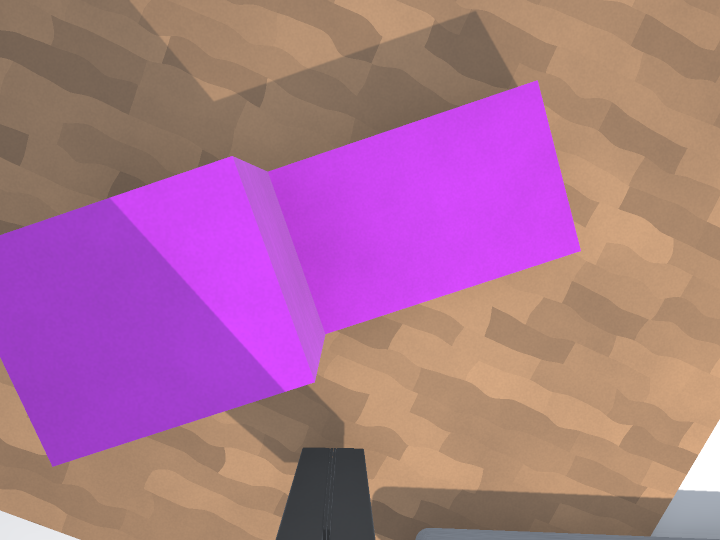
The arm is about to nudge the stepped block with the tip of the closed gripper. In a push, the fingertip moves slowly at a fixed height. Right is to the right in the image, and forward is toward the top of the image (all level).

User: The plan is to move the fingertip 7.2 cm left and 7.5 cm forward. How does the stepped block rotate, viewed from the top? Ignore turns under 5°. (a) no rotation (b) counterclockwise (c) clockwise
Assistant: c
